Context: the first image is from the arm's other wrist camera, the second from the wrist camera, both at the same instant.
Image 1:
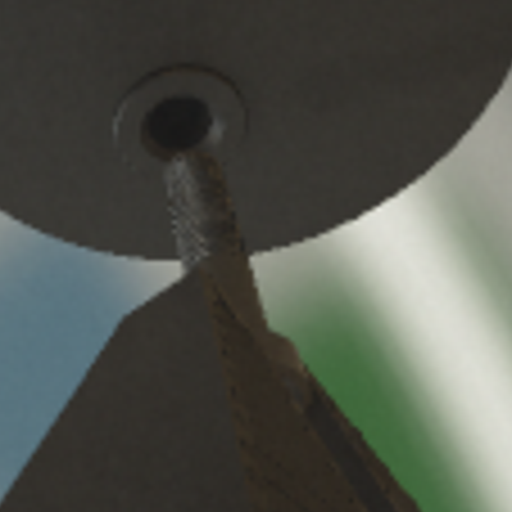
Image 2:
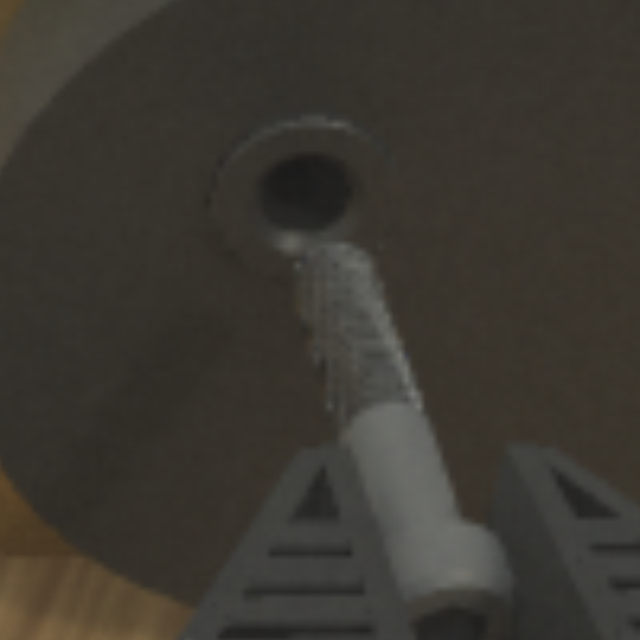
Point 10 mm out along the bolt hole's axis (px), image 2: [321, 263]
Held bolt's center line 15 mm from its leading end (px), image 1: [210, 242]
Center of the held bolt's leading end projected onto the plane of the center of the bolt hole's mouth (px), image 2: [315, 204]
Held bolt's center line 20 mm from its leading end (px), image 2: [378, 420]
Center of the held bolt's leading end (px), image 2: [333, 275]
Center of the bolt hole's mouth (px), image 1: [181, 128]
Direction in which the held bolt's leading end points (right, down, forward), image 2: [-0.06, -0.62, 0.78]
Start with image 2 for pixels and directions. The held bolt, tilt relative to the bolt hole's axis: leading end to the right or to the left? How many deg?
3° left
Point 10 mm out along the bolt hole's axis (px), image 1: [194, 170]
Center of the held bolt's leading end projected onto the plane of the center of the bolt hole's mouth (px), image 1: [178, 125]
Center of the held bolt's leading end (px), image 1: [192, 175]
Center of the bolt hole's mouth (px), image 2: [307, 204]
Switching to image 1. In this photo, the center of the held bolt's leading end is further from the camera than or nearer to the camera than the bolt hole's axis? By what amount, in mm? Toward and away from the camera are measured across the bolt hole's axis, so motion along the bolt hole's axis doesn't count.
0.8 mm nearer
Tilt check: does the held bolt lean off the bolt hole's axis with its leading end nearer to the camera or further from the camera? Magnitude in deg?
3° further
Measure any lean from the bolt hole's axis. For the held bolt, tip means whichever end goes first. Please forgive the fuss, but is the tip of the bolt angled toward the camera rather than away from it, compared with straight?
No
